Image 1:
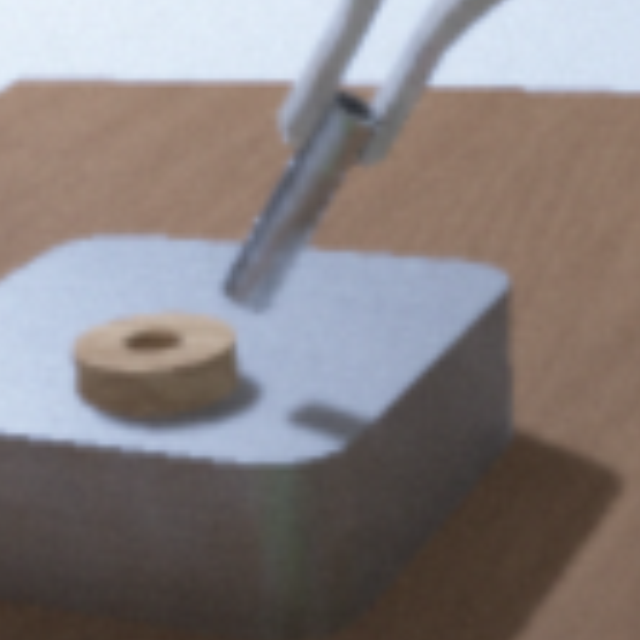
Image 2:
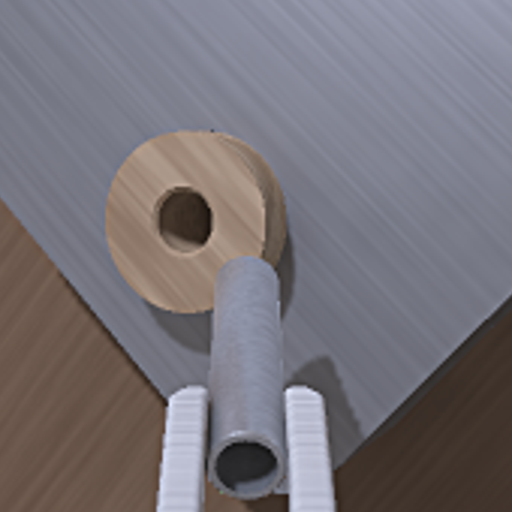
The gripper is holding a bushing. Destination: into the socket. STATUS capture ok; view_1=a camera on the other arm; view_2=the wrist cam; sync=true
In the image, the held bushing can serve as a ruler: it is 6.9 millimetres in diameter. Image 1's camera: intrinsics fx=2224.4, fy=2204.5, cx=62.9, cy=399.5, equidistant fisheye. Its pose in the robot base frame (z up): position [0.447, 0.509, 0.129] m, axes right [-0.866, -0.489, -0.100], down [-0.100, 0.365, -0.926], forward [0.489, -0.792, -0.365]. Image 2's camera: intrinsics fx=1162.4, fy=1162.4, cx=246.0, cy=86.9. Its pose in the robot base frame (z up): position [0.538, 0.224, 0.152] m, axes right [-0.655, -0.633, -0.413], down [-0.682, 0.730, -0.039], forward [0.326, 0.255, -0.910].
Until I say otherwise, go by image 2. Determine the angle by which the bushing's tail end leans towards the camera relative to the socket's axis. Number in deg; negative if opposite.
+19
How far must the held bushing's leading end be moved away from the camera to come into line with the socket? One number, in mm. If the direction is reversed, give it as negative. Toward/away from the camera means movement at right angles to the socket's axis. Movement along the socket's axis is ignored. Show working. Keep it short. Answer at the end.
Image 2: leading end at [246, 284], socket at [182, 221]
Image 1: leading end at [246, 295], socket at [153, 340]
Let g be the gap along the axis, d the offset away from image 2's camera, and s the offset downward in image 2
s ≈ 8.3 mm
In image 2 it looks -5.9 mm out along the axis: 0.47 g + 0.88 d - 0.06 s = -5.9
In image 1 it looks 4.7 mm out along the axis: 0.94 g - 0.16 d - 0.3 s = 4.7
Solving: g = 6.1 mm, d = -9.4 mm
So: +9.4
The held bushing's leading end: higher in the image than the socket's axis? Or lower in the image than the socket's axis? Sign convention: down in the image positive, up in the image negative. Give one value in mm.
+8.3
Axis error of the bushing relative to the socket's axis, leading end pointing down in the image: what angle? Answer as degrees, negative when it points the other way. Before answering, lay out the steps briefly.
Leading end at [246, 284]
30 mm back along its center line: [246, 463]
If it were straight, that would be at [100, 325]
The difference has a component of 165.4 px down in the image
At about 12.12 px/mm, that's 165.4 / 12.12 = 13.6 mm
Its tail end leans asin(13.6 / 30) = 27° that way, so its leading end points up in the image
So: -27
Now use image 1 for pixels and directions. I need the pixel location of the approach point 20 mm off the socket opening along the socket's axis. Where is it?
[140, 192]
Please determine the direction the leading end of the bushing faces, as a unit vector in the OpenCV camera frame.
[-0.38, 0.72, 0.58]
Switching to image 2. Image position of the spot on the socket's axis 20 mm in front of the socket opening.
[91, 234]
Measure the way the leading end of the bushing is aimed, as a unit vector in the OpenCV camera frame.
[0.00, -0.34, 0.94]
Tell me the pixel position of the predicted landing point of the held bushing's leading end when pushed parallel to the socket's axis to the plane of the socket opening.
[268, 278]
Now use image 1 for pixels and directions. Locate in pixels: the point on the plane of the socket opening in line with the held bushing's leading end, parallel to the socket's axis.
[249, 339]
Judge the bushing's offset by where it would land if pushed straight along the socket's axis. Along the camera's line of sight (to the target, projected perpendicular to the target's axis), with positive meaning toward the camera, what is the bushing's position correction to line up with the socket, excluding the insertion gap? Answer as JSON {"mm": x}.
{"mm": -2.7}
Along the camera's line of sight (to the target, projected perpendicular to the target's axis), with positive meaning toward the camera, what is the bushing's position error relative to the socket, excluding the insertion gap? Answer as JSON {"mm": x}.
{"mm": 2.7}
